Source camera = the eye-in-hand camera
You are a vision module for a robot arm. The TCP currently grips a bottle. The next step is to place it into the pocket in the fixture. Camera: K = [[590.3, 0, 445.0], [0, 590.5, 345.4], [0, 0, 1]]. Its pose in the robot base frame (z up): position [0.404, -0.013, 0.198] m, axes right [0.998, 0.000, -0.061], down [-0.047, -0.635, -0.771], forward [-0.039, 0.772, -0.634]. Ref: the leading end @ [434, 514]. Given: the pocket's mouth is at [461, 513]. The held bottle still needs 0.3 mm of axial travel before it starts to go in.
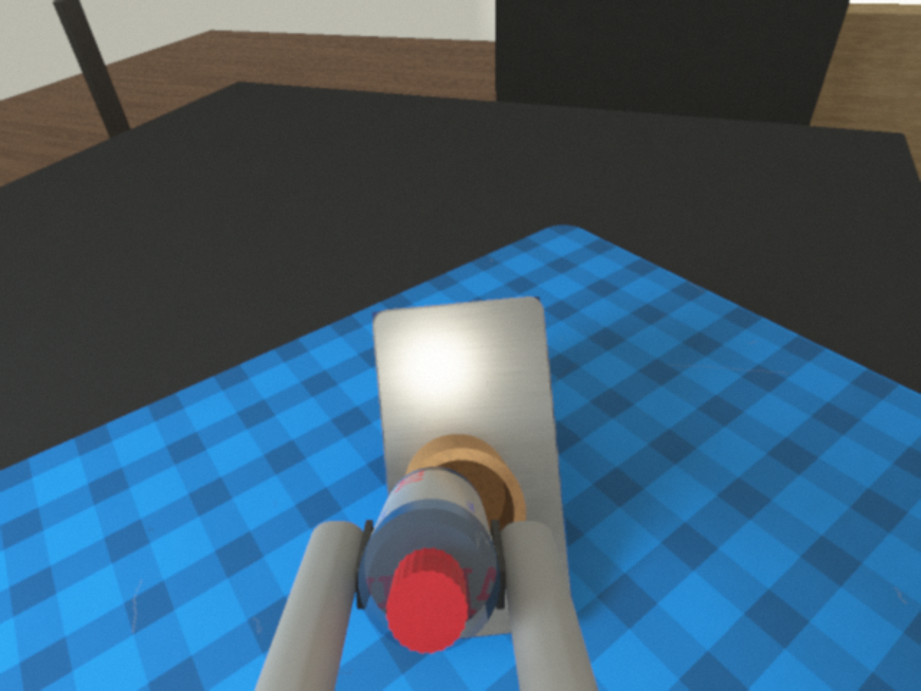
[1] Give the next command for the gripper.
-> Shift the bottle 7 mm right. Then push it straight in.

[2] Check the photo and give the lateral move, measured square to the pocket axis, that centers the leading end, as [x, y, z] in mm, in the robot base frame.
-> [7.2, 0.2, -0.4]

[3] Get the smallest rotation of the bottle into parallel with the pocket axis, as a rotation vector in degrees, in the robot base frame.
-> [0, 1, 1]

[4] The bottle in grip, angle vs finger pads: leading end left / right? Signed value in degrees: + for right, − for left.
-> 0.0

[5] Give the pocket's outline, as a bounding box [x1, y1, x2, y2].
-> [408, 459, 514, 566]

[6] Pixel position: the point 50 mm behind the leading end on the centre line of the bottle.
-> [429, 582]

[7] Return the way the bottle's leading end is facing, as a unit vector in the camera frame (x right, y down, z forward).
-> [0.00, 0.04, 1.00]

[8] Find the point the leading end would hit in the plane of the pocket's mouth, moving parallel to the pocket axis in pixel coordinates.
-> [434, 513]

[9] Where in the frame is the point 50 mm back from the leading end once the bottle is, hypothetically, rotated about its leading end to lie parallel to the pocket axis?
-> [433, 583]

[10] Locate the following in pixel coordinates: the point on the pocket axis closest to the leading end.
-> [461, 513]
